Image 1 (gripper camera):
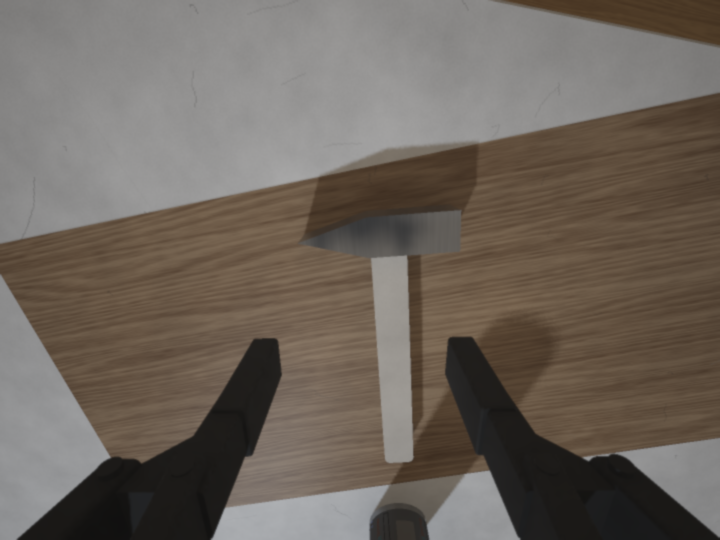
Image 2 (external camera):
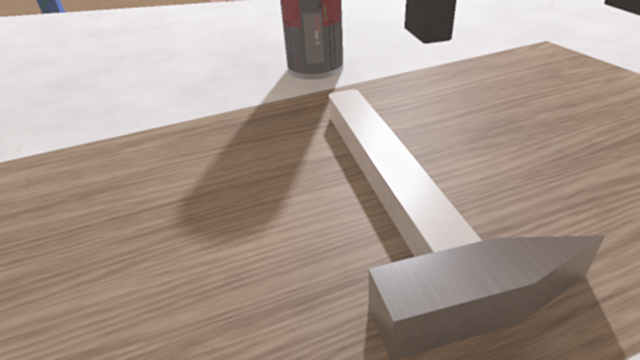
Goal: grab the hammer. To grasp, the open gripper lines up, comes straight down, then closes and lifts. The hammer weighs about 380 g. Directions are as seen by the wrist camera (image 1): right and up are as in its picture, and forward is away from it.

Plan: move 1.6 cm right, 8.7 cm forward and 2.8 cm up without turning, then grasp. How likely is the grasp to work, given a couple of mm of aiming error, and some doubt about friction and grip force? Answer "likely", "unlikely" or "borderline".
likely

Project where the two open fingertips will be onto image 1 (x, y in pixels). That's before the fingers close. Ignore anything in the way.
(339, 277) and (435, 276)

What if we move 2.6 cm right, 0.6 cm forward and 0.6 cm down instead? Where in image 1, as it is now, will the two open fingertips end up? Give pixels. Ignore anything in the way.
(352, 369) and (510, 368)

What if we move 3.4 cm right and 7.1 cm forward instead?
(367, 324) and (470, 324)

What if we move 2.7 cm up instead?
(280, 284) and (445, 283)

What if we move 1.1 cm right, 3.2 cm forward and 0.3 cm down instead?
(321, 344) and (451, 343)
